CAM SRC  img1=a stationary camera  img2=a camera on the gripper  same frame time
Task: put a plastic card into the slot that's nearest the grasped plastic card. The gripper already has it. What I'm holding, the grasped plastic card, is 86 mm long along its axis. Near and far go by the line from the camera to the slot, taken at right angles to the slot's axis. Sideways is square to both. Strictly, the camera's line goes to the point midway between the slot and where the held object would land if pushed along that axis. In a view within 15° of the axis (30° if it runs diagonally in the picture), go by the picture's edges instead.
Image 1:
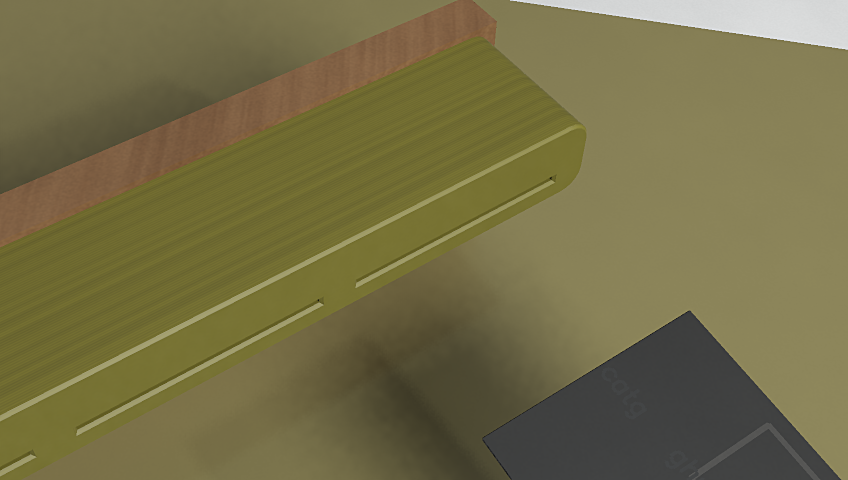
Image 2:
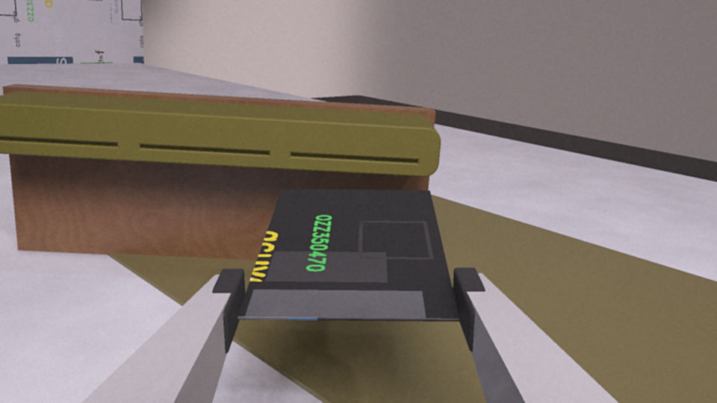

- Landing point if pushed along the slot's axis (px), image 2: (354, 162)
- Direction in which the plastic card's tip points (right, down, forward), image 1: [-0.55, -0.71, 0.44]
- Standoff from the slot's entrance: 44.7 mm
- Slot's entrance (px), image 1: (460, 228)
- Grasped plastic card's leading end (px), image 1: (589, 372)
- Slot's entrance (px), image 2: (354, 158)
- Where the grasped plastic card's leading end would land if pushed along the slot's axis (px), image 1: (459, 234)
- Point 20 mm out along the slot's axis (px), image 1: (515, 287)

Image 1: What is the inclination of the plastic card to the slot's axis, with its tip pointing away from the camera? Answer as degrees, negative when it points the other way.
-5

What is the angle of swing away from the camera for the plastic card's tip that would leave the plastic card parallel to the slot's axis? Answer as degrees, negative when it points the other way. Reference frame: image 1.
5
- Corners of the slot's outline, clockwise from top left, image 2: (292, 153), (416, 160), (416, 163), (292, 156)
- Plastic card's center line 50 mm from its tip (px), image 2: (352, 252)

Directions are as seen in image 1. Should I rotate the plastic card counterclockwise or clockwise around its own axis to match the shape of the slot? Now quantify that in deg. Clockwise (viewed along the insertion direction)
Clockwise, 3°

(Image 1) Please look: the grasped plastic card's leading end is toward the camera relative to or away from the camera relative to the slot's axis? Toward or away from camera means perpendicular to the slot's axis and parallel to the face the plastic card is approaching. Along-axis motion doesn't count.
Away

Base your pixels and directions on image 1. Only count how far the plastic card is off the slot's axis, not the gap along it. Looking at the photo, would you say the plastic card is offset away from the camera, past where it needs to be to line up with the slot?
Yes

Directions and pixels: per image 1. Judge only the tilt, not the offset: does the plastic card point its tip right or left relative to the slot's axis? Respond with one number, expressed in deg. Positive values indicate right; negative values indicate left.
4

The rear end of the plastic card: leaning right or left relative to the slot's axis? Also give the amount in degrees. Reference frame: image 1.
Left, 4°
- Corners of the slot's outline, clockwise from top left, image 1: (361, 278), (551, 178), (550, 183), (361, 283)
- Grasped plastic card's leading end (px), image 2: (355, 190)
